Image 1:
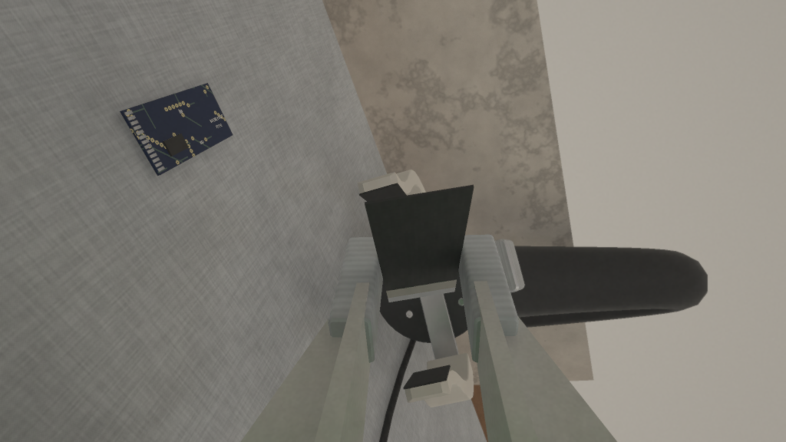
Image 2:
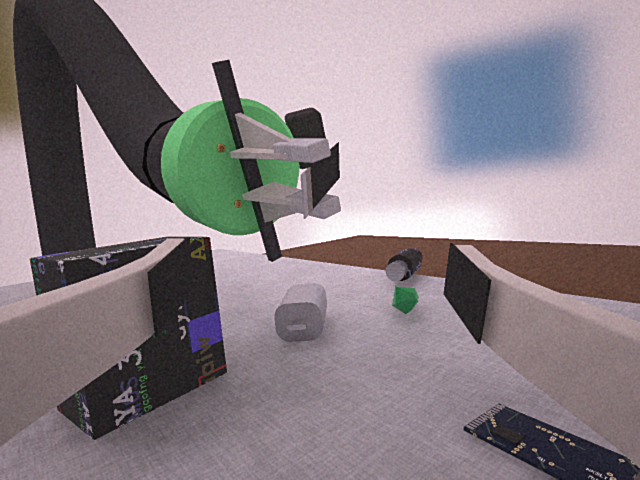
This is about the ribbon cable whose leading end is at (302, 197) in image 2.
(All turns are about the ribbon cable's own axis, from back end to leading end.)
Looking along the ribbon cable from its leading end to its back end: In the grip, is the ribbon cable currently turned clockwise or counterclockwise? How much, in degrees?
8.9 degrees clockwise
